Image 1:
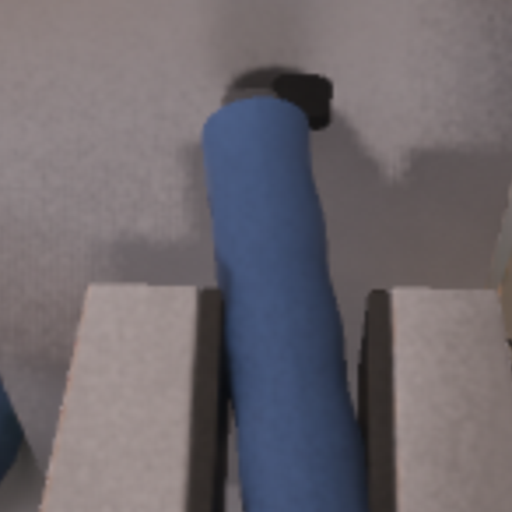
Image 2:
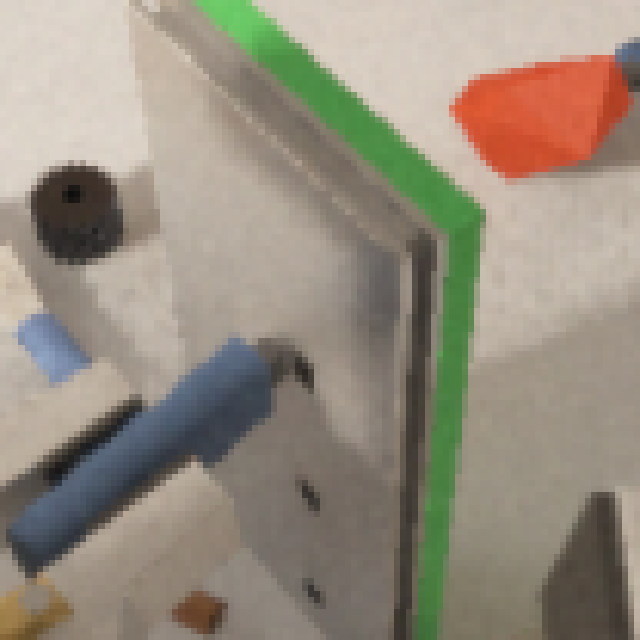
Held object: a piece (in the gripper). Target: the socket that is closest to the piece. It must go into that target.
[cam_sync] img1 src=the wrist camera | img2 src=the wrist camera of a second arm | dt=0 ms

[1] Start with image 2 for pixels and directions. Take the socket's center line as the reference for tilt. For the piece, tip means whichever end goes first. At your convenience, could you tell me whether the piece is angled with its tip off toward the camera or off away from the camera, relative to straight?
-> Away
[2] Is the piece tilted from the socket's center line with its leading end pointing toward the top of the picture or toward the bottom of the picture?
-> Up
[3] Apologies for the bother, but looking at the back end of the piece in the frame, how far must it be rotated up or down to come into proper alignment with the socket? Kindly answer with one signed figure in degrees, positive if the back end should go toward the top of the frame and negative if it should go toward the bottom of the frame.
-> +7°
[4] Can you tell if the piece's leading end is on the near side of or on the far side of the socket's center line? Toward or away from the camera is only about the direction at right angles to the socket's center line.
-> Far side
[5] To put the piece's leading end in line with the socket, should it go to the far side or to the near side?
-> Near side
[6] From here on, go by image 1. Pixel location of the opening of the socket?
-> (302, 103)
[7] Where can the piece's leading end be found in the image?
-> (249, 114)
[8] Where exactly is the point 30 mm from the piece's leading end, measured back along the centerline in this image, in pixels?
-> (290, 400)
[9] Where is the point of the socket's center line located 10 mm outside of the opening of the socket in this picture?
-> (301, 188)
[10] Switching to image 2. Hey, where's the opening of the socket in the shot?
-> (303, 370)
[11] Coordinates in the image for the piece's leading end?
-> (276, 355)
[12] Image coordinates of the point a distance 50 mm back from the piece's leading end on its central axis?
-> (40, 558)
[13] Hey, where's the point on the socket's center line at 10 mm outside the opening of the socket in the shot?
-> (253, 403)
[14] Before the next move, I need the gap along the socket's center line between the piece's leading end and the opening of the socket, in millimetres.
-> 2 mm
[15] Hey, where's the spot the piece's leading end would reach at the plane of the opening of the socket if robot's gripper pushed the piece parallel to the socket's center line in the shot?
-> (284, 350)
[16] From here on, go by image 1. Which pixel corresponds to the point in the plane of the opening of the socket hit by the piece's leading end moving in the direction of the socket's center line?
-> (250, 100)
